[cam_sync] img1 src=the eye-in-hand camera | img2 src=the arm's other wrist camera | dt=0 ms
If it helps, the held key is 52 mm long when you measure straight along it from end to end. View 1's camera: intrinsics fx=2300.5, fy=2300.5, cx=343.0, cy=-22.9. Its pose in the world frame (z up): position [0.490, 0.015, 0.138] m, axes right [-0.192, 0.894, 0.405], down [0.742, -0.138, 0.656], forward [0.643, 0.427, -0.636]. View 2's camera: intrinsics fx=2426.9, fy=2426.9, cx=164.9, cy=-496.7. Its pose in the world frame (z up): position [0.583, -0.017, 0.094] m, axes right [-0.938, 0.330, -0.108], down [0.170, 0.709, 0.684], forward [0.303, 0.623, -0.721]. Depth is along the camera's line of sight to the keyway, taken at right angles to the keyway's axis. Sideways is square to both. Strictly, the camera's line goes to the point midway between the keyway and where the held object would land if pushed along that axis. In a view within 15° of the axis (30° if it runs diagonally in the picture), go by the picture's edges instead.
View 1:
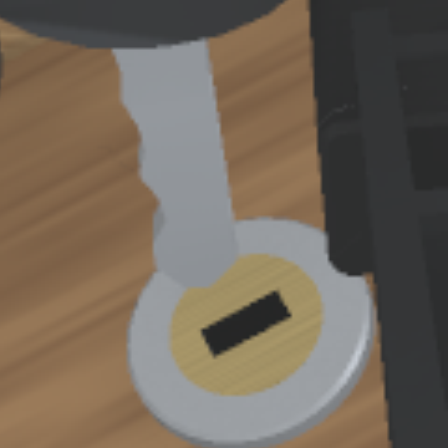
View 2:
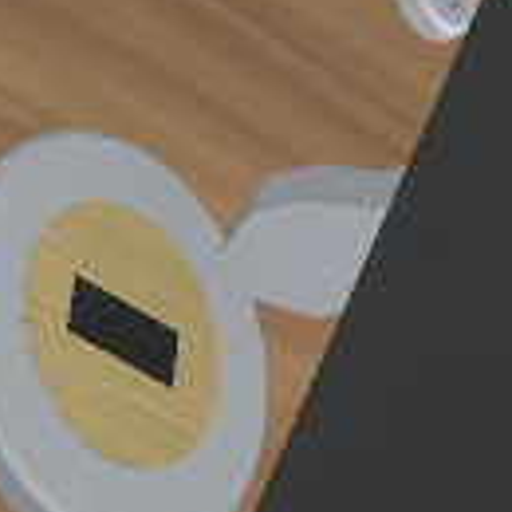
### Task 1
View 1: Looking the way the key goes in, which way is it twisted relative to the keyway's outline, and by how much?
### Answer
Clockwise, 20°

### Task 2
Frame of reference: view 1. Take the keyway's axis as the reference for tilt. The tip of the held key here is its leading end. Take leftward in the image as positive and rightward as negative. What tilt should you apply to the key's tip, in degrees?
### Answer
-11°

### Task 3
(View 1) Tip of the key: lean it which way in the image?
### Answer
Right
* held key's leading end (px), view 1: (197, 273)
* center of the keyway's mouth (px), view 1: (245, 323)
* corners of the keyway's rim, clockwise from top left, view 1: (200, 330), (277, 289), (291, 317), (213, 358)
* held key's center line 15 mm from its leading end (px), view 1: (175, 148)
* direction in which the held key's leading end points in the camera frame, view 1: [0.06, 0.68, 0.73]
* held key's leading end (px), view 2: (232, 258)
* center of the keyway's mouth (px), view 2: (123, 331)
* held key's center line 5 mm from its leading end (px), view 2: (327, 233)
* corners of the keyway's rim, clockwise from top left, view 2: (74, 272), (179, 332), (172, 390), (66, 330)
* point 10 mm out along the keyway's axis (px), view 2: (276, 267)
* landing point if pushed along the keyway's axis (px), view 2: (103, 313)
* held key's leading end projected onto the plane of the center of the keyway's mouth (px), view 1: (229, 329)
